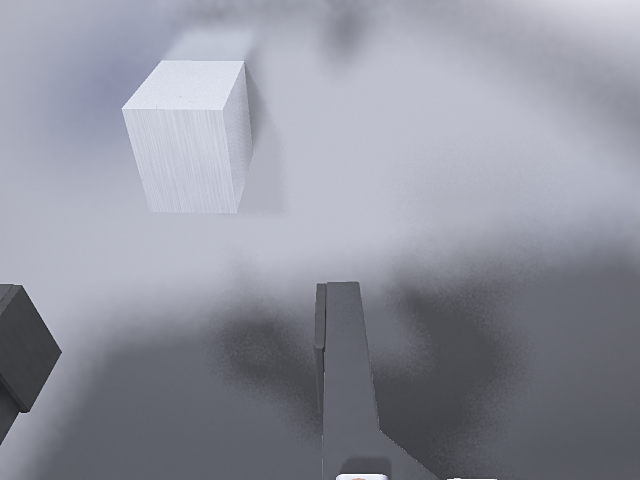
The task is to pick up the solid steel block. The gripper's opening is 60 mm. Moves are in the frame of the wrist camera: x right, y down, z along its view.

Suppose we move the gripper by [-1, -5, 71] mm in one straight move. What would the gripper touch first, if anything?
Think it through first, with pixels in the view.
Path of the gripper's tip: [179, 319] to [234, 274]
Height above the table: 92 mm to 34 mm
Nothing is in the way.
Answer: Nothing
